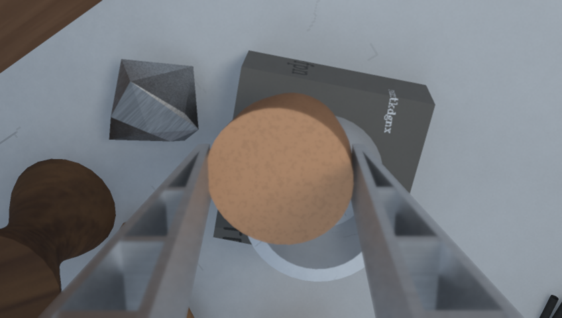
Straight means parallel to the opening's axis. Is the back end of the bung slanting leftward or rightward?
It slants leftward.
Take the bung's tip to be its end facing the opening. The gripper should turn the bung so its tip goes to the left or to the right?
So the tip goes to the left.
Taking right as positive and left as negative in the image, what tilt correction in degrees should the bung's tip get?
-4.9°
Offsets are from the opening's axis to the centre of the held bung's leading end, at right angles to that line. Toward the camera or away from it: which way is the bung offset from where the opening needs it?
Toward
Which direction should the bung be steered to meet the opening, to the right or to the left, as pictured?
It should be steered to the right.
